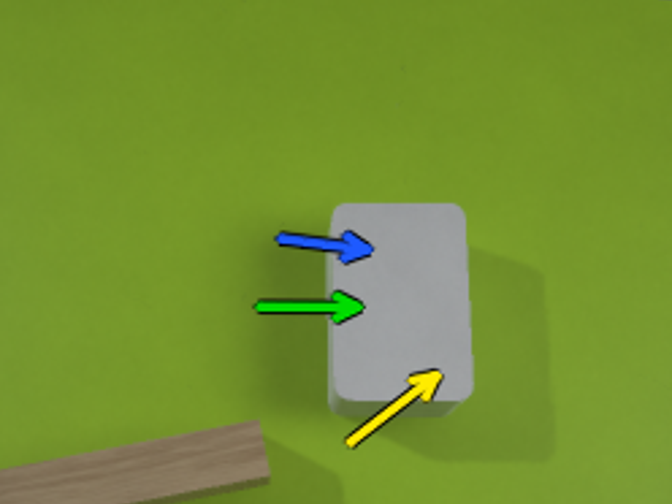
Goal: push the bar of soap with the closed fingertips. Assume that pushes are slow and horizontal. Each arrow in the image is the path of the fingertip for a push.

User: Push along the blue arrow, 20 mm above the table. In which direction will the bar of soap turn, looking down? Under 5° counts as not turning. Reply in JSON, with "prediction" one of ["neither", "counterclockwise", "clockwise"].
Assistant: {"prediction": "clockwise"}

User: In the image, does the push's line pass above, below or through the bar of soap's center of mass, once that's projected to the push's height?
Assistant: Above it

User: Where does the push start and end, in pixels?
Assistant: From (281, 238) to (367, 249)
